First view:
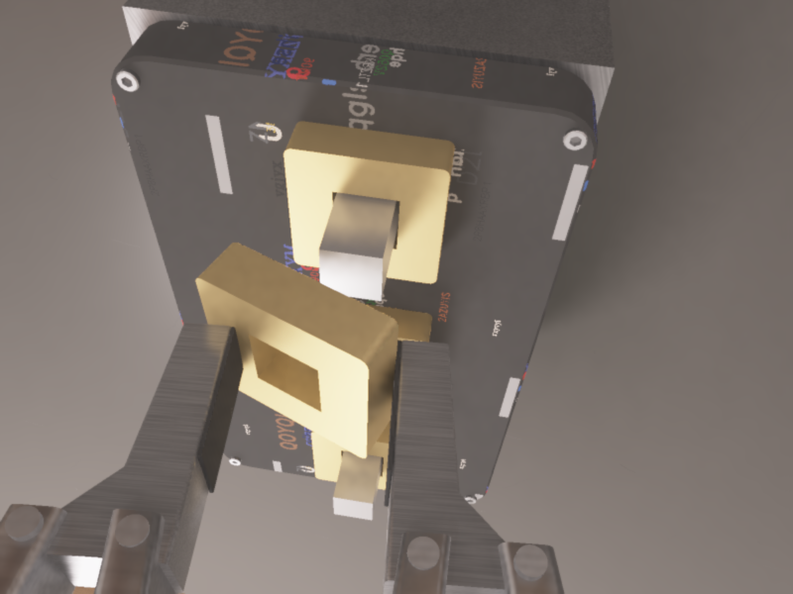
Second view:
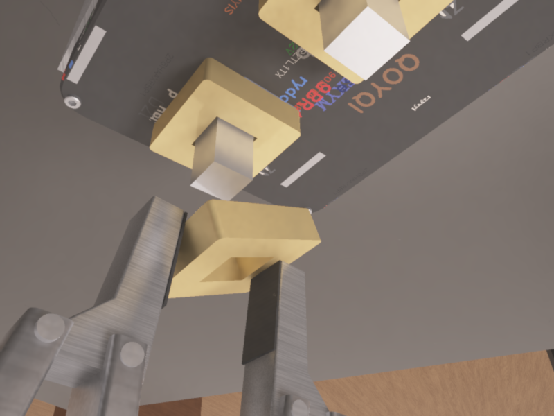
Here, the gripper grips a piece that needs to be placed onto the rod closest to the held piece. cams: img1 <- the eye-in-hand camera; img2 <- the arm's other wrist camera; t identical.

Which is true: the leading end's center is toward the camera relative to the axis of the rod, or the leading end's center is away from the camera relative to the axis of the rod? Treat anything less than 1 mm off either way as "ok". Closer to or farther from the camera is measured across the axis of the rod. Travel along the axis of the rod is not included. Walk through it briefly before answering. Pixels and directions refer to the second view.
The second view: leading end at (226, 235), rod at (221, 182)
The first view: leading end at (317, 335), rod at (350, 276)
Let g be the gap along the axis, d the offset away from the second view's camera, and s the offset to the right in the second view
s ≈ 2.4 mm
In the second view it looks 14.2 mm out along the axis: 0.77 g + 0.64 d - 0.01 s = 14.2
In the first view it looks 12.6 mm out along the axis: 0.75 g - 0.5 d + 0.43 s = 12.6
Solving: g = 16.8 mm, d = 2.0 mm
Answer: away
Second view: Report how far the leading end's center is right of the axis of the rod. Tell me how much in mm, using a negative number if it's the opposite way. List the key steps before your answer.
Leading end at (226, 235), rod at (221, 182)
Gap along the axis ≈ 16.7 mm
Pushed straight on, it lands at (229, 188)
Its miss has a component of 8.4 px right
Scale that way ≈ 3.49 px/mm
Offset = 8.4 / 3.49 = 2.4 mm
Answer: 2.4
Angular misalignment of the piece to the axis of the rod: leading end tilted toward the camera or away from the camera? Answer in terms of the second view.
toward
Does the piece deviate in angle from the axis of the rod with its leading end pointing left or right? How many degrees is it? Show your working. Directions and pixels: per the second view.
Leading end at (226, 235)
10 mm back along its center line: (236, 269)
If it were straight, that would be at (224, 268)
The difference has a component of 12.3 px right
At about 3.86 px/mm, that's 12.3 / 3.86 = 3.2 mm
Its rear end leans asin(3.2 / 10) = 19° that way, so its leading end points left
Answer: left, 19 degrees
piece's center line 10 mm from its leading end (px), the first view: (286, 374)
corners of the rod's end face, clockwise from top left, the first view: (318, 249), (382, 258), (381, 301), (321, 292)
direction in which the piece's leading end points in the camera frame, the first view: [0.49, -0.67, 0.56]
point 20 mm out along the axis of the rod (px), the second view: (217, 241)
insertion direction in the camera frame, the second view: [-0.02, -0.80, 0.59]
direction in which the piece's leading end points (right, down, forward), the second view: [-0.31, -0.86, 0.40]
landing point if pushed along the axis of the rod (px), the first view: (335, 271)
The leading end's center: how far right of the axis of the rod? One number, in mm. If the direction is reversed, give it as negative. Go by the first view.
-3.2
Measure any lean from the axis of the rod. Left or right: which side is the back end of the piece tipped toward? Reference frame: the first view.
Left
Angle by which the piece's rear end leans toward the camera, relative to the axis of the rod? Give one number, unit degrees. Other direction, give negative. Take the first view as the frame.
-6
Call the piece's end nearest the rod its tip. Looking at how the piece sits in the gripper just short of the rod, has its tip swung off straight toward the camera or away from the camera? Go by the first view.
Its tip has swung 6° toward the camera.
